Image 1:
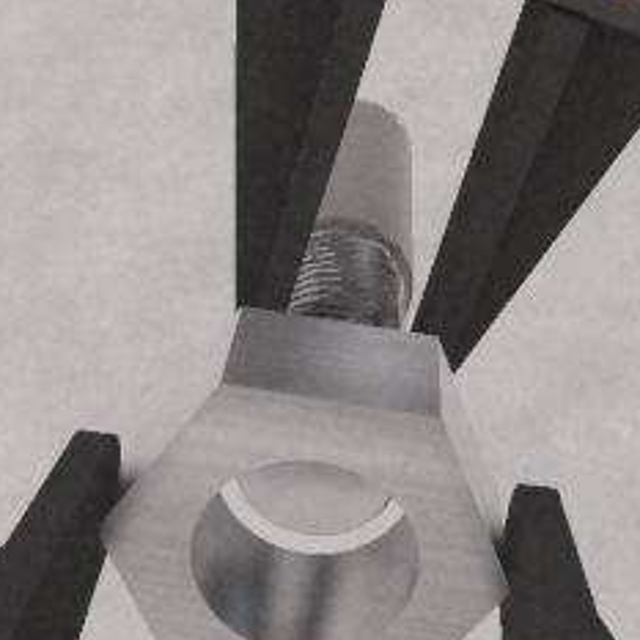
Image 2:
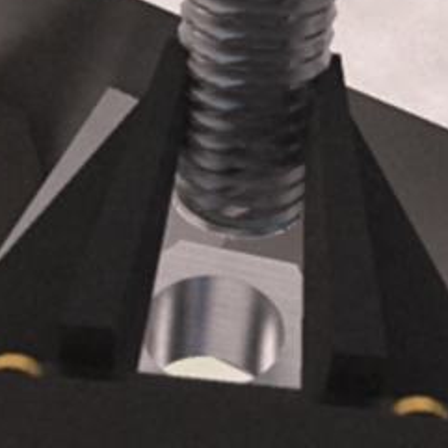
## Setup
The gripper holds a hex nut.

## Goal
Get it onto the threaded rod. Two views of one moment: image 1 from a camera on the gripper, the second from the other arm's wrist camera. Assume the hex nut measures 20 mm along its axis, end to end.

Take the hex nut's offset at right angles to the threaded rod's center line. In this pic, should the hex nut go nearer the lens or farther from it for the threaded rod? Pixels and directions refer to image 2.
Farther
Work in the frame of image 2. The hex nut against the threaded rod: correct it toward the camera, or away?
away
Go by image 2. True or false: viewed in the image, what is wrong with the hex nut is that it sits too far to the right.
False
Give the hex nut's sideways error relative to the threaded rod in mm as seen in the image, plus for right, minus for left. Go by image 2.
-2.1 mm
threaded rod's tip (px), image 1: (317, 466)
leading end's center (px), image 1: (316, 467)
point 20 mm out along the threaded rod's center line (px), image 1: (307, 545)
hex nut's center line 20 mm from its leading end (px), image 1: (304, 559)
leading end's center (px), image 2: (213, 327)
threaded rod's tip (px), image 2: (239, 195)
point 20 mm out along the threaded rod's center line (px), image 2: (229, 284)
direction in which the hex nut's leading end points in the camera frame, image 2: [0.09, -0.89, -0.45]
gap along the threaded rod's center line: 19.7 mm
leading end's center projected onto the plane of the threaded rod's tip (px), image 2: (222, 235)
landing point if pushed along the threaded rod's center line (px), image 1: (325, 395)
